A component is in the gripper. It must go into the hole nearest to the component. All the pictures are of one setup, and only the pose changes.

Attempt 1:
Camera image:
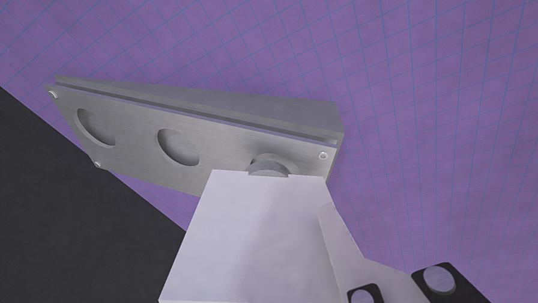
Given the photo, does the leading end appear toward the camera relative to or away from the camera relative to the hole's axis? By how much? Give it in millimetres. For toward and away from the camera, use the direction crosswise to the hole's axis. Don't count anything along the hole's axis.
Toward, 2.2 mm
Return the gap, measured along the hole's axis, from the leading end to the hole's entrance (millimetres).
9.5 mm

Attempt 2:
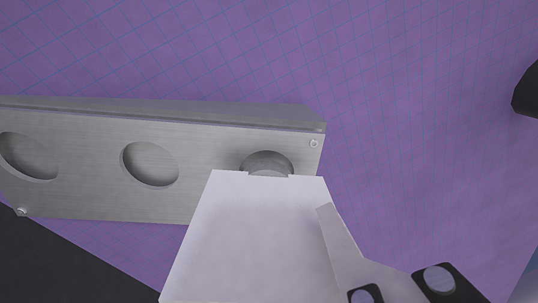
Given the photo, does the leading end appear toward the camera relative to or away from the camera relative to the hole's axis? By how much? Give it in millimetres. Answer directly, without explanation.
0.0 mm
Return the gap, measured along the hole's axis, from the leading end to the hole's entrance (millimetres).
7.1 mm

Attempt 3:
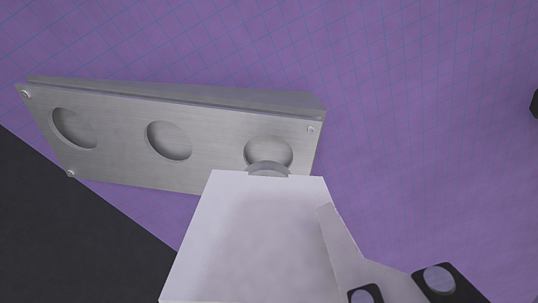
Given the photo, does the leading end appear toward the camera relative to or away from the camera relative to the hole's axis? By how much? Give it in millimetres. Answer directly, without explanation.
Away, 1.3 mm
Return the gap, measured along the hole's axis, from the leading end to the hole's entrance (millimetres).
23.5 mm

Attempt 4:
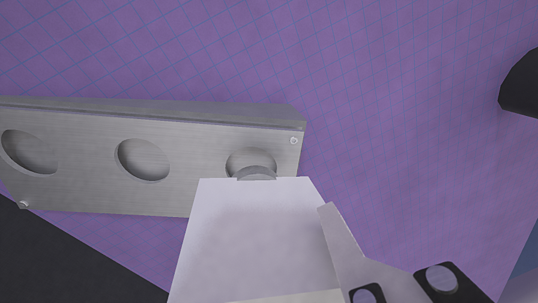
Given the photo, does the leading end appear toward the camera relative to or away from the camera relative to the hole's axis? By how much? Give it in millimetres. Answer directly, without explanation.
Away, 0.6 mm
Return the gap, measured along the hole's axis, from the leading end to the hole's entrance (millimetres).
16.9 mm

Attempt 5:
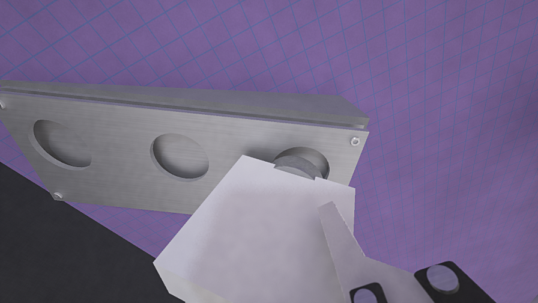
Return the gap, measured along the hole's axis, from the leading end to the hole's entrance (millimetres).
5.1 mm

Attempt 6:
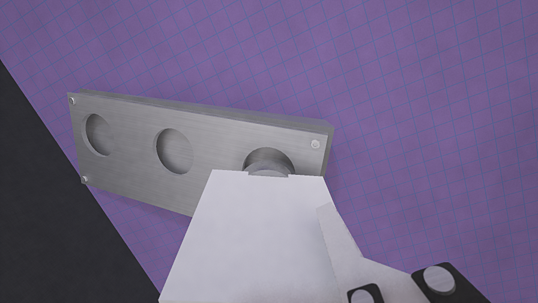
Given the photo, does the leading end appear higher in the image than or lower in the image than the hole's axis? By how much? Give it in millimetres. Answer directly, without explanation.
Lower, 2.0 mm
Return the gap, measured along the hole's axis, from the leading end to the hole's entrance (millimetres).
7.0 mm
